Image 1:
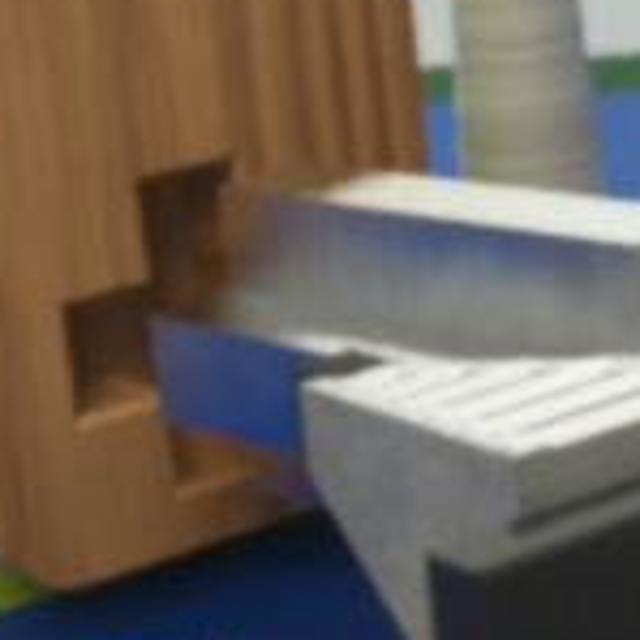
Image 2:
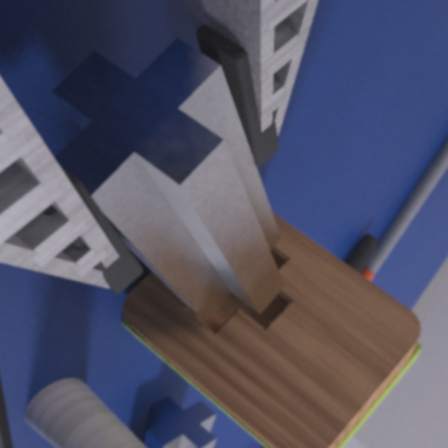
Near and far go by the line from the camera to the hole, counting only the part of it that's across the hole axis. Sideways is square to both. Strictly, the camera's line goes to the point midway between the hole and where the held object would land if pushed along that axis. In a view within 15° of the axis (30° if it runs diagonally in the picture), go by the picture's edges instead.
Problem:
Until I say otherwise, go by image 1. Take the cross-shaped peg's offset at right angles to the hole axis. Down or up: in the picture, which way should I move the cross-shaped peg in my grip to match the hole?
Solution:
down

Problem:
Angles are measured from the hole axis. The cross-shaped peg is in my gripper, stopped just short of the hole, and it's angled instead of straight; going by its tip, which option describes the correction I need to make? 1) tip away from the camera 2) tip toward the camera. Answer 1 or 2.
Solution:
1

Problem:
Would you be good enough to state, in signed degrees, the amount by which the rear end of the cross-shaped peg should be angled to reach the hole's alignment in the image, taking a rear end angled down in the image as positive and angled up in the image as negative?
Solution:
+3°

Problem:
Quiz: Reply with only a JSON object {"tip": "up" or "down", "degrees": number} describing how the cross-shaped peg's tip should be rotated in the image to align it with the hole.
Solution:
{"tip": "up", "degrees": 3}

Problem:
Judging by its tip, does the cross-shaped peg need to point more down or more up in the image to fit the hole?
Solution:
up
